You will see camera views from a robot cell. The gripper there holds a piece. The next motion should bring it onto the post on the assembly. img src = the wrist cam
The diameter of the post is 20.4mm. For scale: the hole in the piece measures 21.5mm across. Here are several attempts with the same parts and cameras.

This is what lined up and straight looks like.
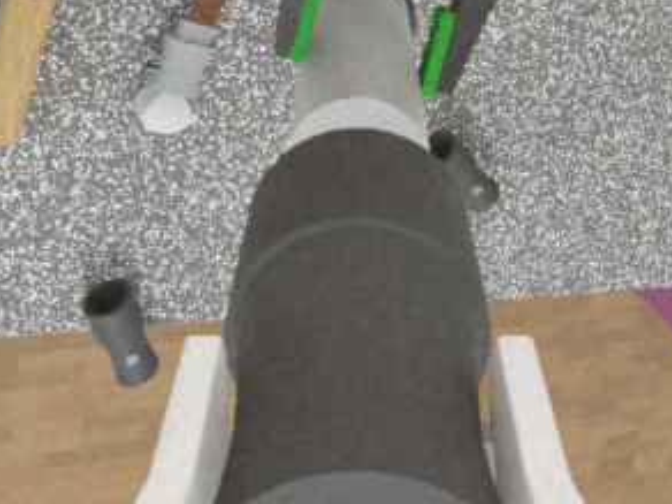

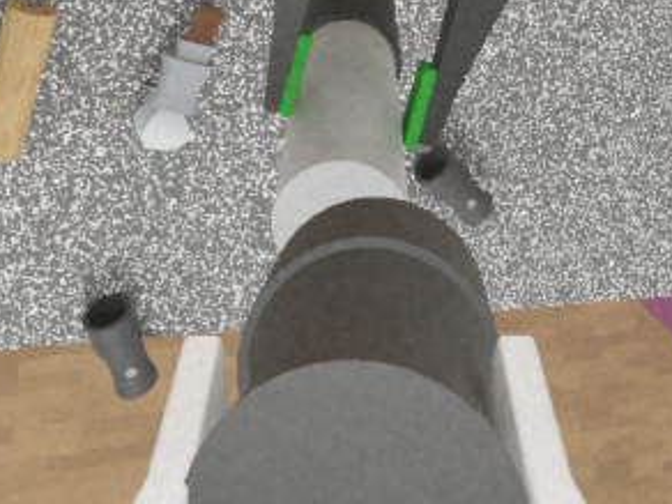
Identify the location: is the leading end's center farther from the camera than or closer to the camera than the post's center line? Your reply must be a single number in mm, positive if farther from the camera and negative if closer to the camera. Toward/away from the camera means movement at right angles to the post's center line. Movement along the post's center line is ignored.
-3
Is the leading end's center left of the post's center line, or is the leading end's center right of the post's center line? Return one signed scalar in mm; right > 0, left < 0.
5
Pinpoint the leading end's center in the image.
[376, 307]
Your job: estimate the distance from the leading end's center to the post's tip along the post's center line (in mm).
25 mm

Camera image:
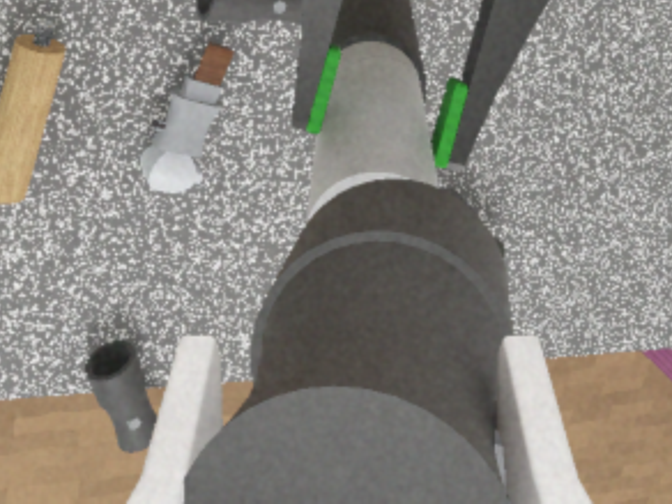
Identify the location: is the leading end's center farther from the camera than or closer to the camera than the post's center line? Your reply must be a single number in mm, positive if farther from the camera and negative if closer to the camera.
-4
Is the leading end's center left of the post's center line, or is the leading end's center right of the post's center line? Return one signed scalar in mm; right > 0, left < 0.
2
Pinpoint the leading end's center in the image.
[396, 288]
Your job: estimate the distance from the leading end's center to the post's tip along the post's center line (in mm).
20 mm

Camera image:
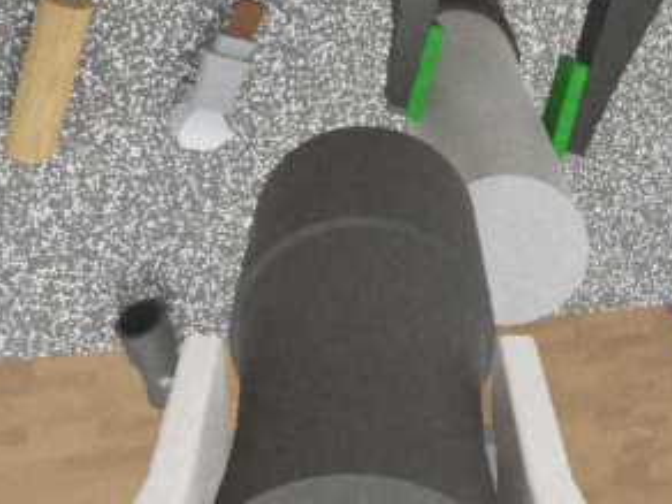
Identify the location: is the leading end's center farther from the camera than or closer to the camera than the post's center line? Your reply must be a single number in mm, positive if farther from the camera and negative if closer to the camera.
-6
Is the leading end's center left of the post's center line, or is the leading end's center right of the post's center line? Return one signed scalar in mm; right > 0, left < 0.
-17
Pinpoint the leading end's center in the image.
[364, 228]
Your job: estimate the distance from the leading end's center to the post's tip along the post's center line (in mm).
0 mm

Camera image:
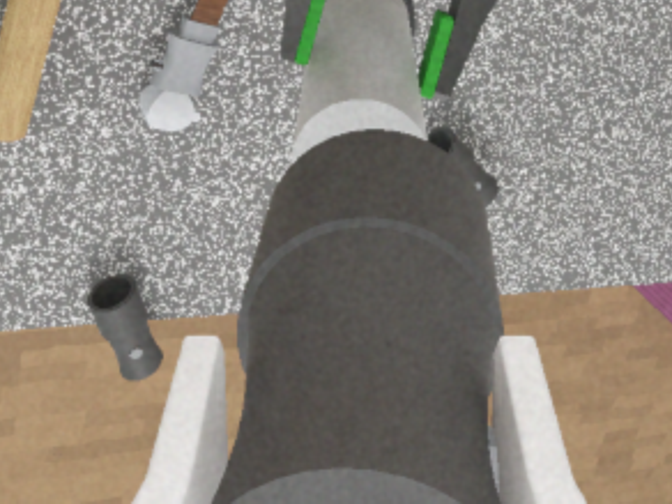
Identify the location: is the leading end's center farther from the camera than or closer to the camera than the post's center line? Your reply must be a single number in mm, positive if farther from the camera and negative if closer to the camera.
-3
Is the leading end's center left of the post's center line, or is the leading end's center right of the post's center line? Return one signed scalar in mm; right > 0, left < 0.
2
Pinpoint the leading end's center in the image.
[376, 231]
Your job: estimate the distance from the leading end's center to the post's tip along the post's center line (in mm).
25 mm

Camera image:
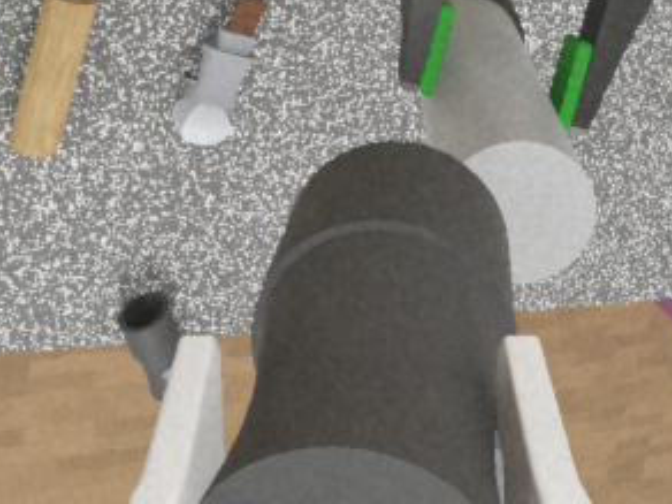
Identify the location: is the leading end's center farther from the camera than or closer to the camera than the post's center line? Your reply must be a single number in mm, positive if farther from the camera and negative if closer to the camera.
-3
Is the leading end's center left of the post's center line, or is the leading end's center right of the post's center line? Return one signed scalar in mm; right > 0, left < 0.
-16
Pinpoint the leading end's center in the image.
[396, 245]
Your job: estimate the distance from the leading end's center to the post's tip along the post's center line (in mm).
8 mm

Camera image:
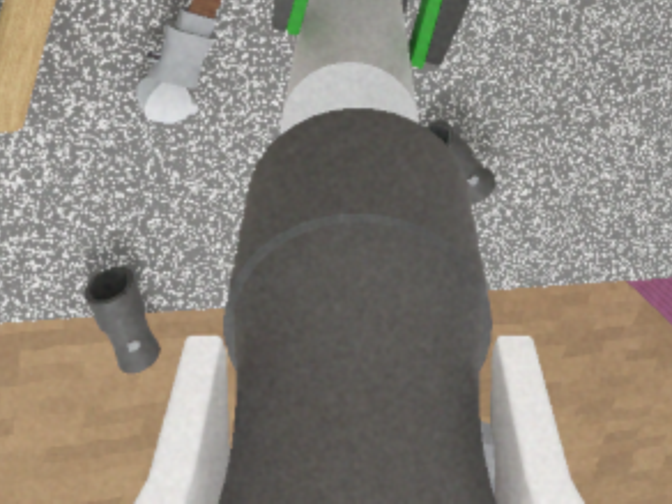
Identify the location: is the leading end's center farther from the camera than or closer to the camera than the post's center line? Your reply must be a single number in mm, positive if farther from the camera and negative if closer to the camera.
-2
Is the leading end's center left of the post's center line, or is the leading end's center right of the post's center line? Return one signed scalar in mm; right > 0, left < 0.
1
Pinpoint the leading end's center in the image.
[358, 206]
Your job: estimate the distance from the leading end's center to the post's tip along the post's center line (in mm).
27 mm

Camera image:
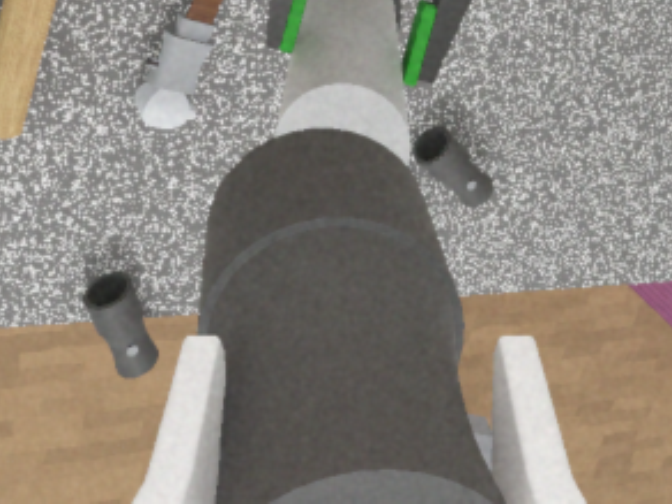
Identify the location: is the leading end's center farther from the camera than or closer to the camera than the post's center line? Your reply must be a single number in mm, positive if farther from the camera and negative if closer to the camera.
-2
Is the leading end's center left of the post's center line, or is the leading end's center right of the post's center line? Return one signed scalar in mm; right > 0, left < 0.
-3
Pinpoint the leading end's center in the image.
[318, 230]
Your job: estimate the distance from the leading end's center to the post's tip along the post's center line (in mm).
28 mm
